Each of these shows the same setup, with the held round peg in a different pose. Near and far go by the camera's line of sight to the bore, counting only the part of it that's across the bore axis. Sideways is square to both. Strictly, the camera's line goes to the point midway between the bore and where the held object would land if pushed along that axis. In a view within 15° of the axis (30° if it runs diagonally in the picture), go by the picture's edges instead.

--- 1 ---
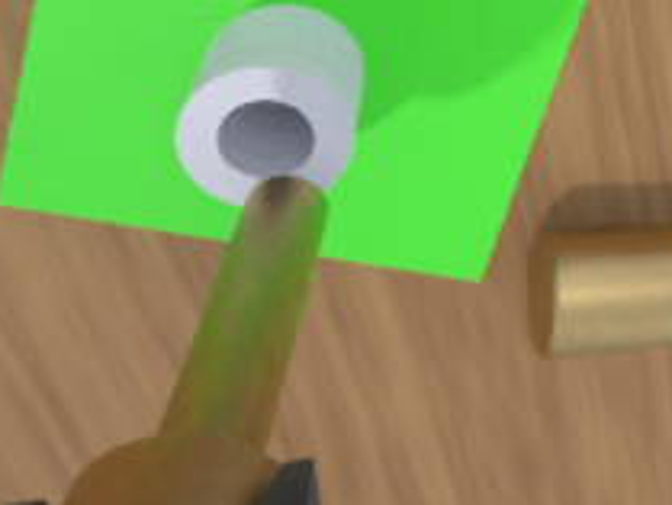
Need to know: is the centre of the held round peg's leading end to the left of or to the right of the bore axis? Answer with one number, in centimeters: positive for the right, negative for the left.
+0.43

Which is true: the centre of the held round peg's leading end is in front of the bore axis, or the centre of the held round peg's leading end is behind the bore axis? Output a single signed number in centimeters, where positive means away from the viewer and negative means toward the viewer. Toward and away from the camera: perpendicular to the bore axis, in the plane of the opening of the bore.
+0.87
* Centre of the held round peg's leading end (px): (287, 208)
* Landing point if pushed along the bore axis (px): (288, 205)

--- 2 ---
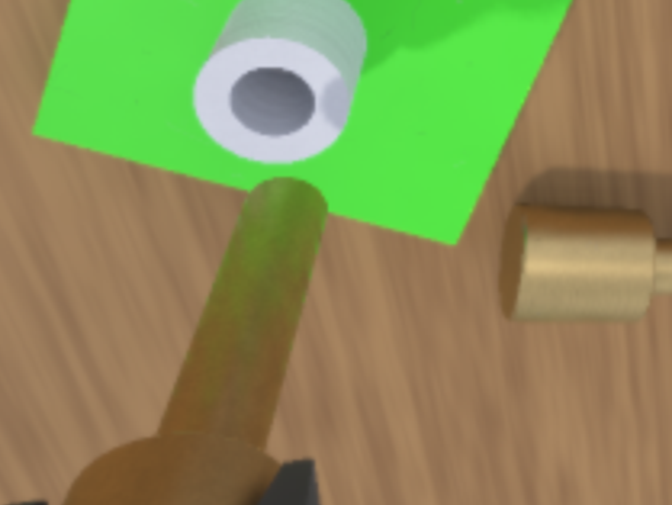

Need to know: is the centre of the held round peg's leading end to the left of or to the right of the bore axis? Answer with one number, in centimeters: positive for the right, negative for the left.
+0.59

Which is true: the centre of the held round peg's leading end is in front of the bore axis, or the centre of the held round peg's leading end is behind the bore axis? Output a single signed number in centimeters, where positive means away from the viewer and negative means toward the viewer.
+0.28
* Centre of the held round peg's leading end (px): (286, 209)
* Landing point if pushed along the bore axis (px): (311, 130)

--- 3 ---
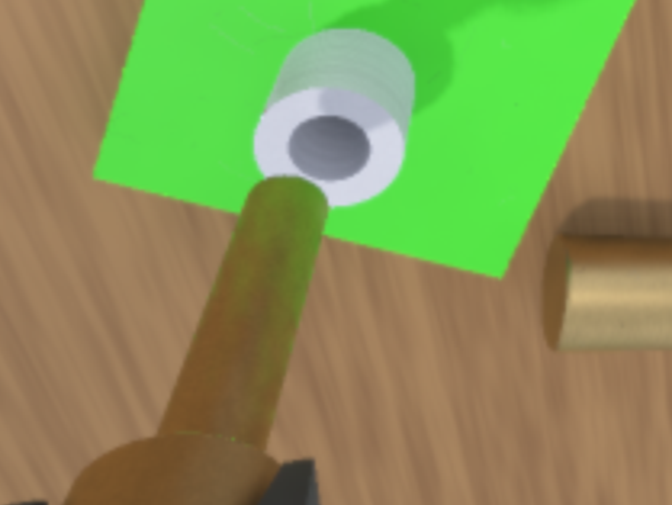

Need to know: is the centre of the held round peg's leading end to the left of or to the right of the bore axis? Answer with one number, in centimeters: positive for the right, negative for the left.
-0.29

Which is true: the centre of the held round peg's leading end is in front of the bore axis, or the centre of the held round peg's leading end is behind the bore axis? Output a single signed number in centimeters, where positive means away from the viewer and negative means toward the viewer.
-0.24
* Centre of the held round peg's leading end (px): (287, 207)
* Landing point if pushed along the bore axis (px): (312, 129)

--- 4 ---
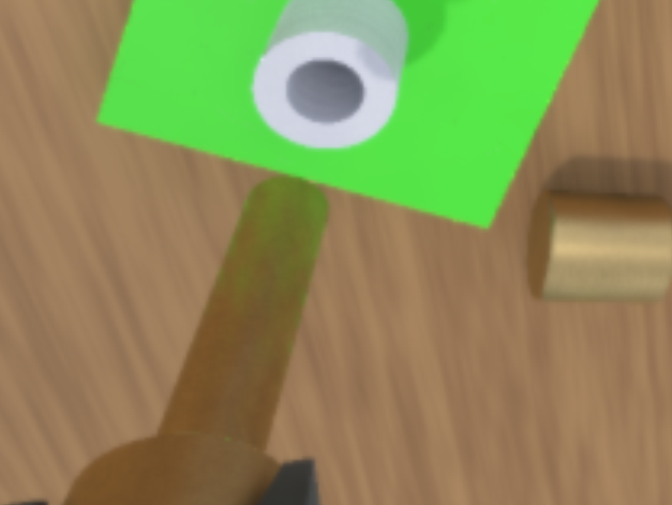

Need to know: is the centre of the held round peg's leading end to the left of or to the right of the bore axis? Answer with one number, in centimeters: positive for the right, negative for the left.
0.00

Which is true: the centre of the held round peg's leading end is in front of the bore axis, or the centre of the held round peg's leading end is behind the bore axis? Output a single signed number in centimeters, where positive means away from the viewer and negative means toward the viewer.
0.00
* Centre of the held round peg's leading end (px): (287, 208)
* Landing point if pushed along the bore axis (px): (325, 91)

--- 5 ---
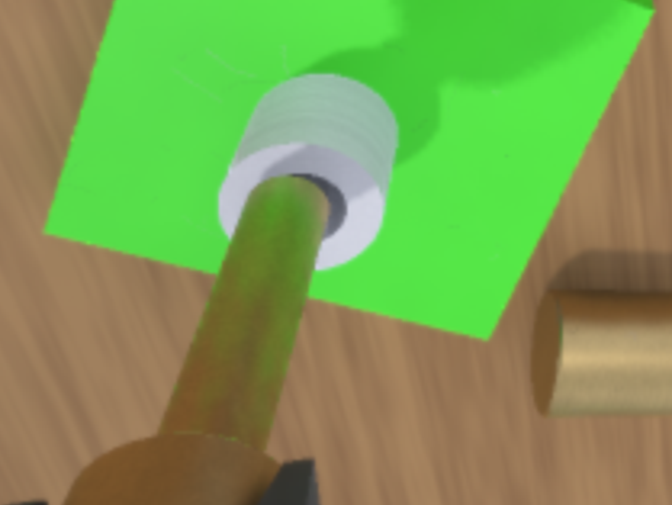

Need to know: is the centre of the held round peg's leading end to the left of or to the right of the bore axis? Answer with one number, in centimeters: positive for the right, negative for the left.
-0.16

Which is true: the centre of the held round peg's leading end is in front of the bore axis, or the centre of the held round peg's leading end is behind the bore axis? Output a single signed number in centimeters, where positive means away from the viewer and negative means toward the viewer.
-0.19
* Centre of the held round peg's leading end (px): (287, 208)
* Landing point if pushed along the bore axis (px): (292, 194)

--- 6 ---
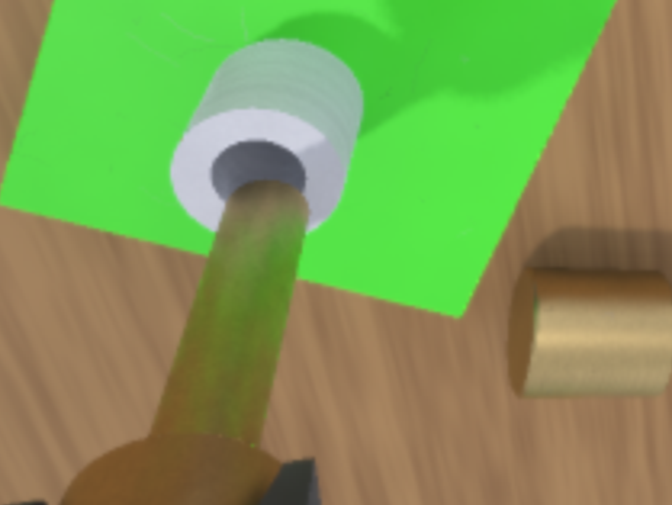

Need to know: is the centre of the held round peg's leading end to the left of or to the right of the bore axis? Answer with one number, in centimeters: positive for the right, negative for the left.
+0.23

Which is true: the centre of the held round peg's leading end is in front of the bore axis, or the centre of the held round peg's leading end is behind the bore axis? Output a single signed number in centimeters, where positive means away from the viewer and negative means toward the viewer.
+0.41
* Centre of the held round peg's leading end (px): (267, 212)
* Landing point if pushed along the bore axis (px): (268, 208)

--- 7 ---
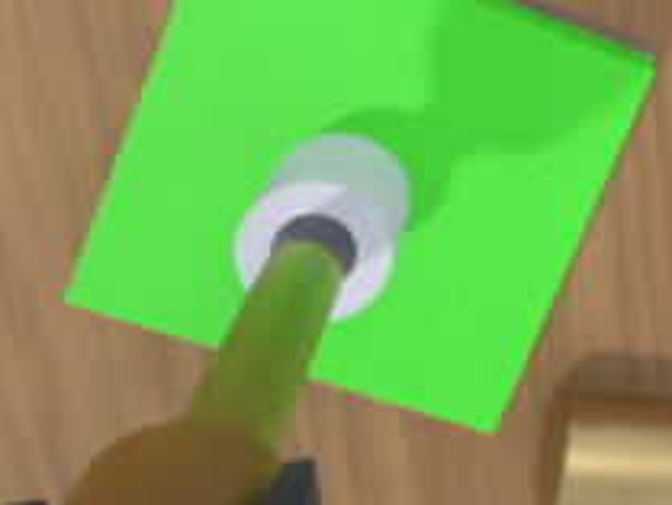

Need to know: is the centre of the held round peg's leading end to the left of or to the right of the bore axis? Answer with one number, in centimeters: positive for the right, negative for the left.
-0.01

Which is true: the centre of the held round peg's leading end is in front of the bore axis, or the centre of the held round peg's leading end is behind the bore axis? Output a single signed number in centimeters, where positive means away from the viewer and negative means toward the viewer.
0.00
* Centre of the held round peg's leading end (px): (301, 277)
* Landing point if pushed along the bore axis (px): (313, 252)

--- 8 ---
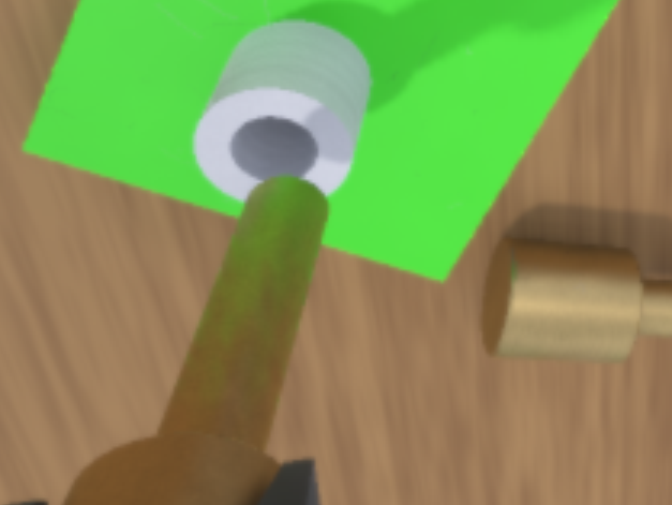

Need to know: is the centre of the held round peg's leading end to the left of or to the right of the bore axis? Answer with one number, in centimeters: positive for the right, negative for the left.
+0.37
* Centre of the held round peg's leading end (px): (287, 208)
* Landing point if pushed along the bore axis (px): (306, 149)
